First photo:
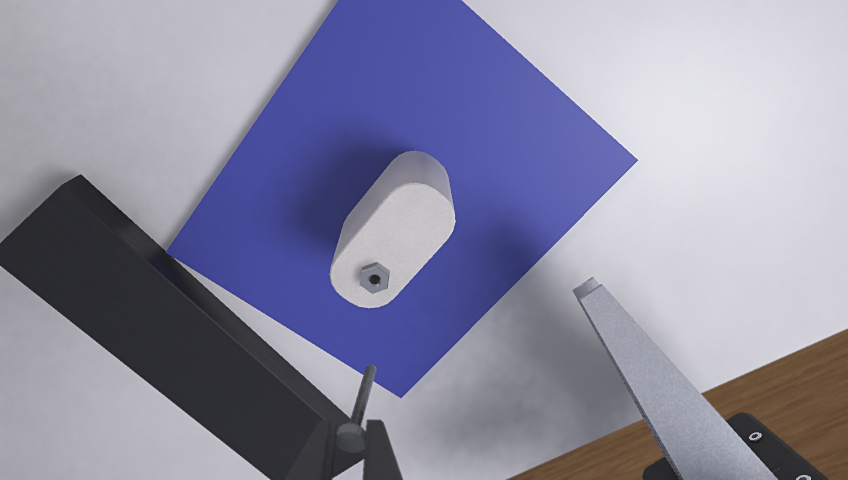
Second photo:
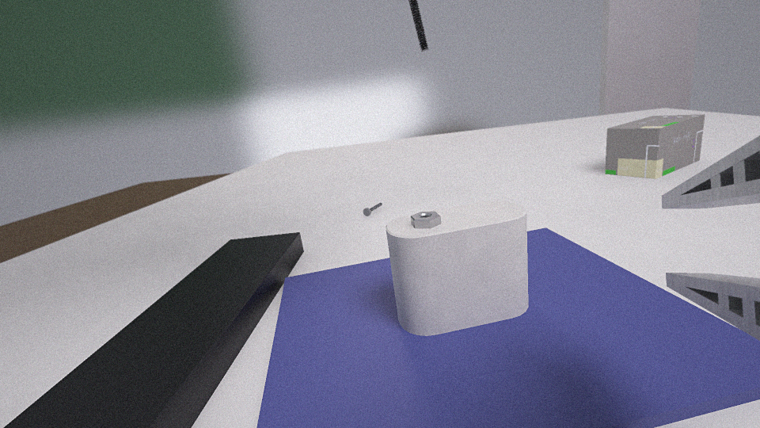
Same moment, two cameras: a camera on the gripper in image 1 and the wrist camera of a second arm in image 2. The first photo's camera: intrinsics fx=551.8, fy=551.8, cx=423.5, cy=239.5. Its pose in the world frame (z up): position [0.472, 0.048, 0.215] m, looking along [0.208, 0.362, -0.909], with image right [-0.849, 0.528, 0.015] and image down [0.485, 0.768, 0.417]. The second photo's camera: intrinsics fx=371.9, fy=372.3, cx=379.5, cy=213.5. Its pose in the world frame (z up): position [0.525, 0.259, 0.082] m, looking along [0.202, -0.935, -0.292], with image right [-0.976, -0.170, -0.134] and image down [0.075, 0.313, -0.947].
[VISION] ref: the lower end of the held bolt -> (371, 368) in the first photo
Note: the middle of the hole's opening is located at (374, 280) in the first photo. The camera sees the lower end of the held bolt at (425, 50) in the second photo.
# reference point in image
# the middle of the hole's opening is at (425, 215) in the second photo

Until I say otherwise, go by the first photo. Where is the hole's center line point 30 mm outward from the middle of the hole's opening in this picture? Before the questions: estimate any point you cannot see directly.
(368, 326)
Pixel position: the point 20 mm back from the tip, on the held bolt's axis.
(354, 427)
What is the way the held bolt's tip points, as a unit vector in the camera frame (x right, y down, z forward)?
[0.11, -0.49, 0.86]
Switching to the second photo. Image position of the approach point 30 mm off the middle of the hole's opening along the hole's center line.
(417, 136)
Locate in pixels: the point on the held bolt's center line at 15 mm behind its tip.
(413, 3)
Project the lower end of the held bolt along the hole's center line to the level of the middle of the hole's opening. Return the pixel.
(439, 211)
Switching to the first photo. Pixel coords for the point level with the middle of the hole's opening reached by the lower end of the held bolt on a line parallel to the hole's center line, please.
(382, 267)
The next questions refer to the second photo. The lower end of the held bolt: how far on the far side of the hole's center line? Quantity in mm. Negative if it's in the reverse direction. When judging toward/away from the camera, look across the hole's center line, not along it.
2.5
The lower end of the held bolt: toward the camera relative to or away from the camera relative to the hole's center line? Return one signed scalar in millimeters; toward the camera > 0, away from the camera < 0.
-2.5
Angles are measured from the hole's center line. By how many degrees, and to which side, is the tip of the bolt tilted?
9° to the right
